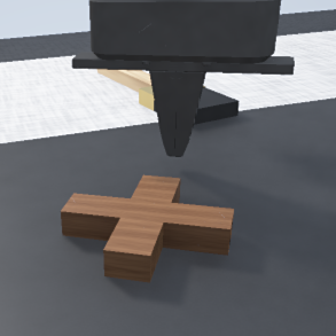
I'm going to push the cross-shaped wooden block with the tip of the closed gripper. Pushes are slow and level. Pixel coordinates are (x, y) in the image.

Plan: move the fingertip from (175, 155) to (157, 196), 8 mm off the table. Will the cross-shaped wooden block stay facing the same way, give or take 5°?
Yes.

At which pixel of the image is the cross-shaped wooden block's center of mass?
(146, 222)

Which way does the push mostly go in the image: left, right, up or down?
down
